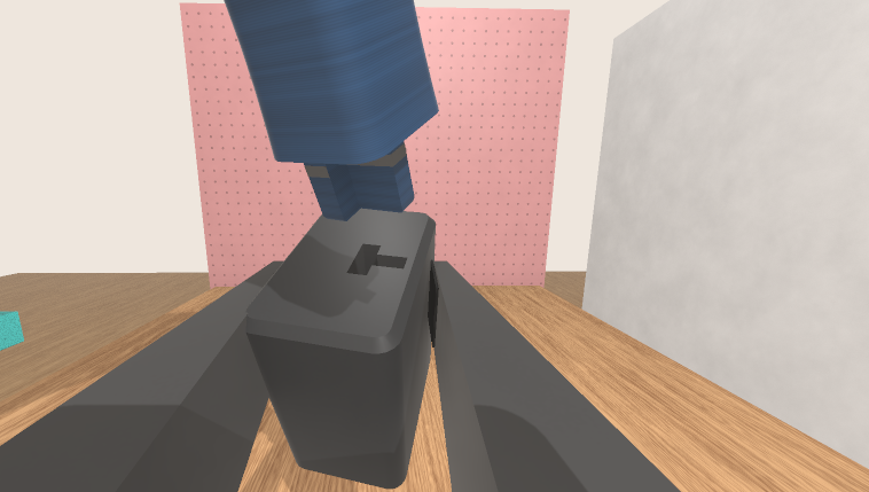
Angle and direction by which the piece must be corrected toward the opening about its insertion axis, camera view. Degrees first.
17.5° counterclockwise

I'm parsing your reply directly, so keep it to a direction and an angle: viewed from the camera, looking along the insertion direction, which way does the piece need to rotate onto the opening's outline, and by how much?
counterclockwise 17.5°

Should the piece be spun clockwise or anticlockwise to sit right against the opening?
anticlockwise

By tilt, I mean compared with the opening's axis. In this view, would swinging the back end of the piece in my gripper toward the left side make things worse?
Yes

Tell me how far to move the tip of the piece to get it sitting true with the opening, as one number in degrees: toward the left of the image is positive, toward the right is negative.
9.8°

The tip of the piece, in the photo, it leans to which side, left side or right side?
right

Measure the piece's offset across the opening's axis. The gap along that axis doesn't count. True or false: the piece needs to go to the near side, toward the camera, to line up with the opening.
False

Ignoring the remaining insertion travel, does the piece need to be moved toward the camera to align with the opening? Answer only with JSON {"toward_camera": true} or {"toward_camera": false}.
{"toward_camera": false}
